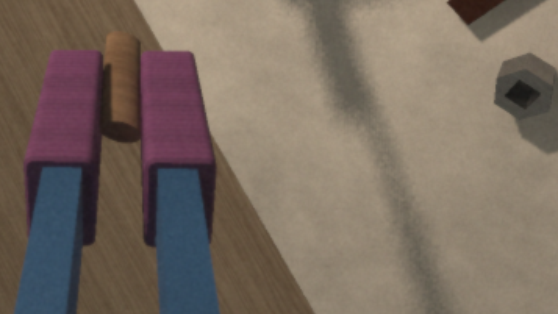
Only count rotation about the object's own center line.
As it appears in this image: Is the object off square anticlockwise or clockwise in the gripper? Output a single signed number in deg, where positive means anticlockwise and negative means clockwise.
-17
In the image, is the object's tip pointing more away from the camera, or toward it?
away
